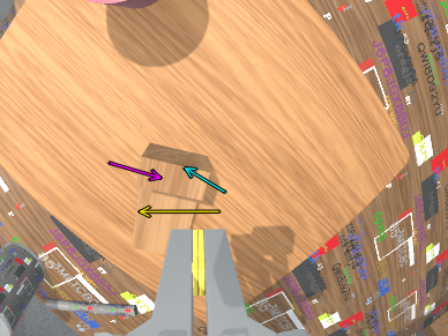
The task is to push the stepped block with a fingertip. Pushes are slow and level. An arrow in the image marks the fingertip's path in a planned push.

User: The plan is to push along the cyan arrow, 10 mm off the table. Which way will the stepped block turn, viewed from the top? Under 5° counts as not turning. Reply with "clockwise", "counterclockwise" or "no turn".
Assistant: counterclockwise
